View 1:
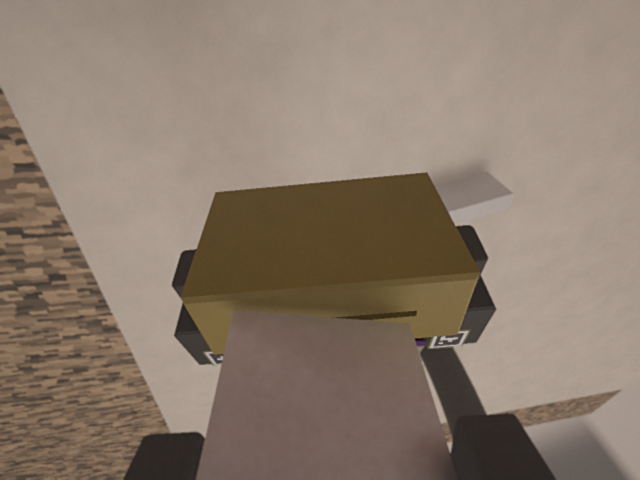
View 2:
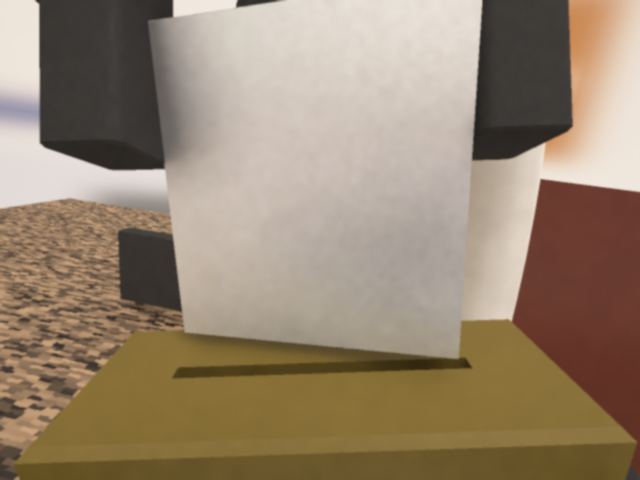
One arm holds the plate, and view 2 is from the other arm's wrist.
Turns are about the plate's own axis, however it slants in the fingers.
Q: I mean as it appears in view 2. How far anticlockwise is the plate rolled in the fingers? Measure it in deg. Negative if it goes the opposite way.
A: -11
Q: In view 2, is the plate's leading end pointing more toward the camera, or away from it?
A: Away
